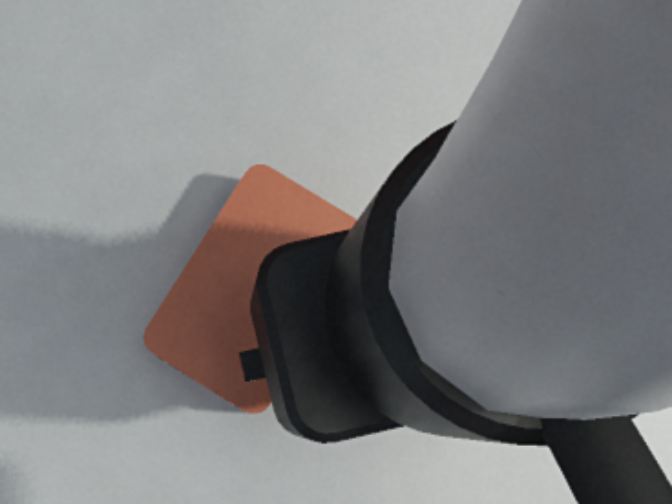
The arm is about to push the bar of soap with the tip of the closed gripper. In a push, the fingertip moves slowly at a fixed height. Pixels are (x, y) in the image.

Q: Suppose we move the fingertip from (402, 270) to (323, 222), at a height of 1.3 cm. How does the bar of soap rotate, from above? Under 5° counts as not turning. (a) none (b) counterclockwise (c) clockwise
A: b
